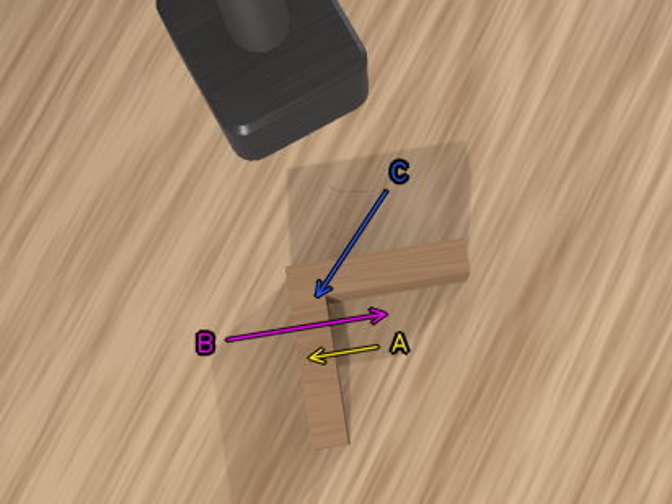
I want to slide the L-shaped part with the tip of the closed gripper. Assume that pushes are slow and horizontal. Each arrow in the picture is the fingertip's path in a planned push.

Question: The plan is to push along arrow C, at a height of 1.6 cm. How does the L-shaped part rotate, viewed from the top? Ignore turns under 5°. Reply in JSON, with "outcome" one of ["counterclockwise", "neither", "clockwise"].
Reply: {"outcome": "counterclockwise"}

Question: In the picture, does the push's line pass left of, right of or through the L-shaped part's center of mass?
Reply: Left of it

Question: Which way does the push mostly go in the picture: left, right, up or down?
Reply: down
